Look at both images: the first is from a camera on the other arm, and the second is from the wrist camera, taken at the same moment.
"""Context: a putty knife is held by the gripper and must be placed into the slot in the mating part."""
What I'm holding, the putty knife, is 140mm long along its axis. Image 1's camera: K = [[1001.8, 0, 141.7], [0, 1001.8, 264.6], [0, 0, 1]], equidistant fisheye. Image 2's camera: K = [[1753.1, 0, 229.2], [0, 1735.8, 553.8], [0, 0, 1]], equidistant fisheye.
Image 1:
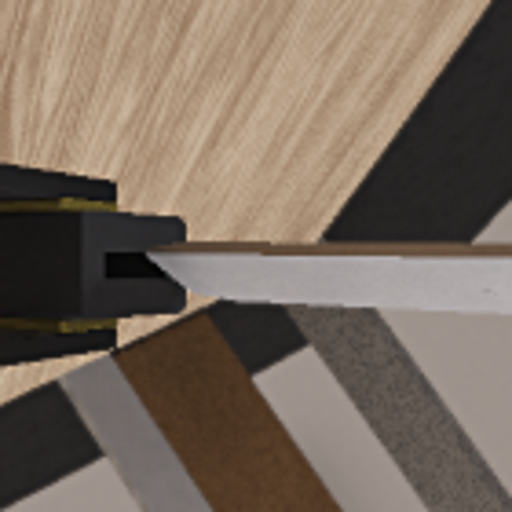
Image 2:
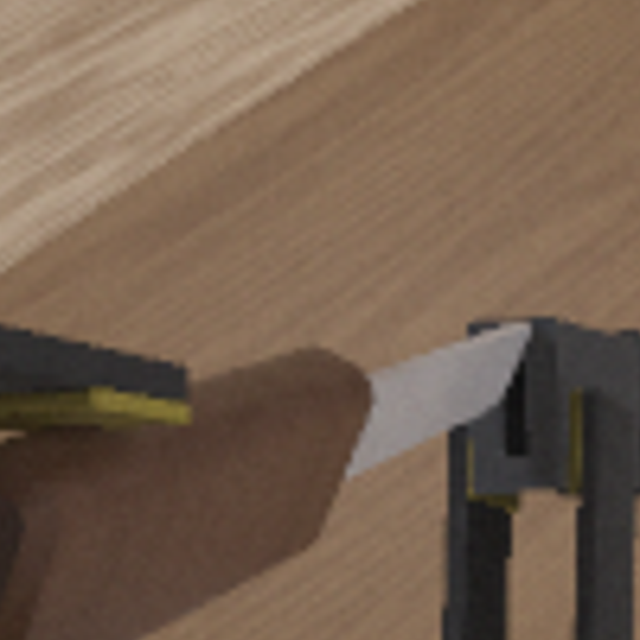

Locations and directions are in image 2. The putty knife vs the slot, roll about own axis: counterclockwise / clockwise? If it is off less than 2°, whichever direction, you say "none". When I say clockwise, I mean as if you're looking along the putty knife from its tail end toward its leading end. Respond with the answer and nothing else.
clockwise

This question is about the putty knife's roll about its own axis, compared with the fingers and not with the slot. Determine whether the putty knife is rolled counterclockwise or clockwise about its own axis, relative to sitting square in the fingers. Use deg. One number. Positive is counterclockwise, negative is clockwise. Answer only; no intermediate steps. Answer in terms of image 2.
-29

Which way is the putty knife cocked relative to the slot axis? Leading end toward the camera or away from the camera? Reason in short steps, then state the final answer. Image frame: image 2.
Leading end at (515, 360)
50 mm back along its center line: (389, 414)
If it were straight, that would be at (378, 337)
The difference has a component of 17.8 px toward the camera
At about 7.41 px/mm, that's 17.8 / 7.41 = 2.4 mm
Its tail end leans asin(2.4 / 50) = 3° that way, so its leading end points away from the camera
So: away

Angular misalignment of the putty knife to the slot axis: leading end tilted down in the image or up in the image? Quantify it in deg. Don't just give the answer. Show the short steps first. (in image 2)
Leading end at (515, 360)
50 mm back along its center line: (389, 414)
If it were straight, that would be at (378, 337)
The difference has a component of 74.3 px down in the image
At about 8.04 px/mm, that's 74.3 / 8.04 = 9.2 mm
Its tail end leans asin(9.2 / 50) = 11° that way, so its leading end points up in the image
So: up, 11°

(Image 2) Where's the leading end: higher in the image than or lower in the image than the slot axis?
higher

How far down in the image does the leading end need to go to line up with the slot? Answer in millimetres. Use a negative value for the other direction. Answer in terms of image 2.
+6.8
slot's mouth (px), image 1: (137, 265)
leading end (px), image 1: (169, 271)
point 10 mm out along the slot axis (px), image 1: (199, 265)
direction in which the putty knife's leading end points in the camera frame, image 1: [-0.71, -0.02, 0.70]
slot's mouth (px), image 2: (513, 405)
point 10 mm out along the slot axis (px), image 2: (489, 403)
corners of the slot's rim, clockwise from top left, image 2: (500, 355), (523, 354), (525, 456), (502, 456)
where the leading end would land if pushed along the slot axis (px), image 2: (517, 361)
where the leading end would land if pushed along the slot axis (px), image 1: (163, 271)

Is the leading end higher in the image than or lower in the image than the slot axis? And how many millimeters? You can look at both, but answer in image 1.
lower, 0.9 mm
